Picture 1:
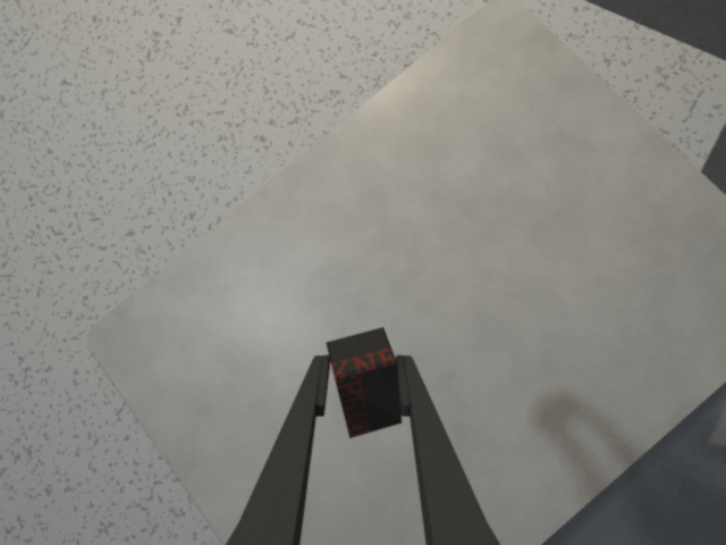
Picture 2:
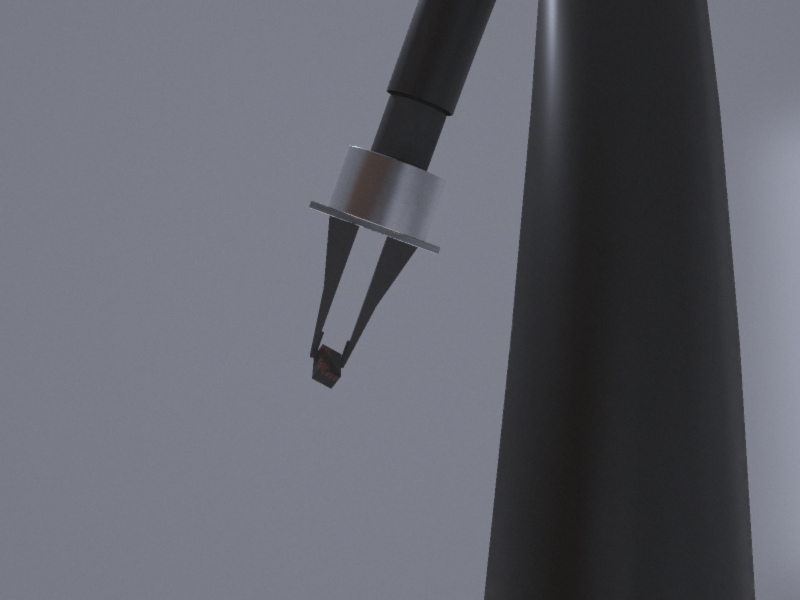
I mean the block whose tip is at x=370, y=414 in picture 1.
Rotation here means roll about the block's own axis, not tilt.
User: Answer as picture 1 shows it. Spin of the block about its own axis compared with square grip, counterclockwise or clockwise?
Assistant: counterclockwise
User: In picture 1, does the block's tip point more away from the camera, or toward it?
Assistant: away
